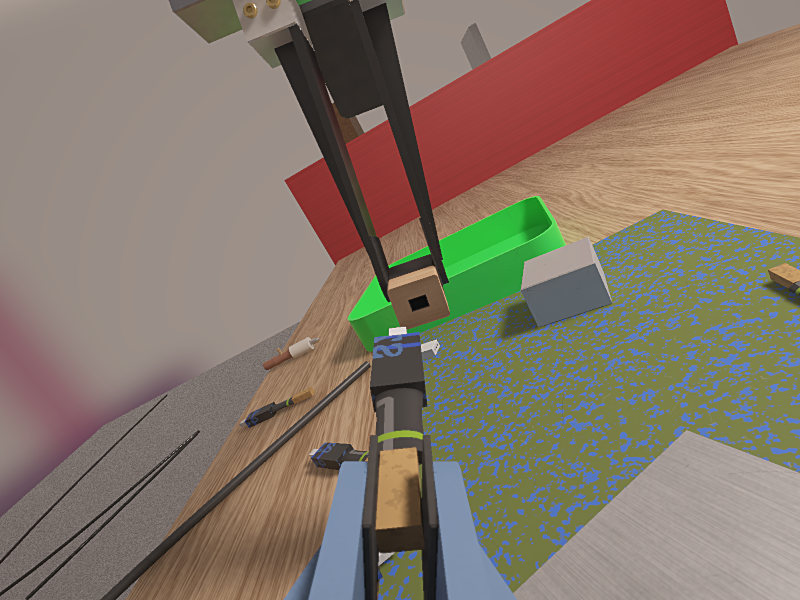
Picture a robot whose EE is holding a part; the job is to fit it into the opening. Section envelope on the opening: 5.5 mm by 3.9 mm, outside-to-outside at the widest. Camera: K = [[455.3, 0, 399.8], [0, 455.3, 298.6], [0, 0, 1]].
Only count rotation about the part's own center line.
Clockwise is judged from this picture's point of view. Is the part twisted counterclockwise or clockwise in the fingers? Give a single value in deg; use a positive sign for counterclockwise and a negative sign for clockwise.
7
